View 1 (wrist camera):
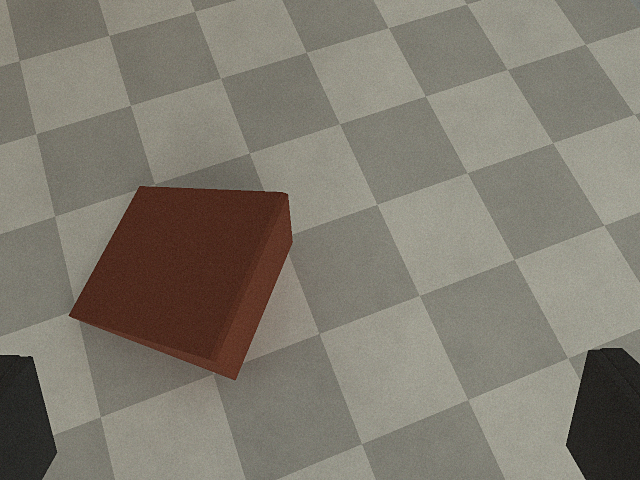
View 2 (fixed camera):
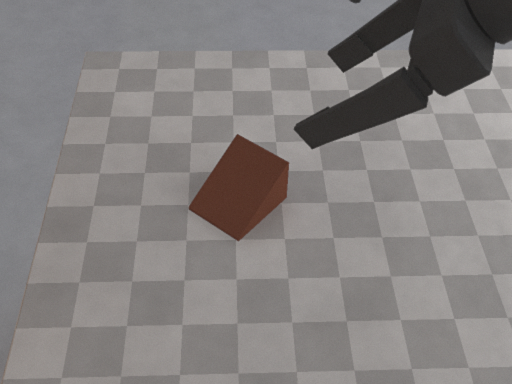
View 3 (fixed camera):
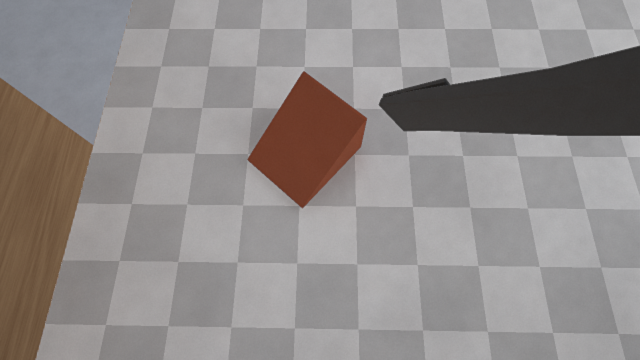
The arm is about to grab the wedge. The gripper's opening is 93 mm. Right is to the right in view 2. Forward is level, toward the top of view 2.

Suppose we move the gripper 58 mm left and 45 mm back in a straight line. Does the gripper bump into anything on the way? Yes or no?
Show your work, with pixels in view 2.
Path of the gripper's tip: [321, 96] to [244, 134]
Height above the table: 90 mm to 90 mm
Nothing is in the way.
Answer: No
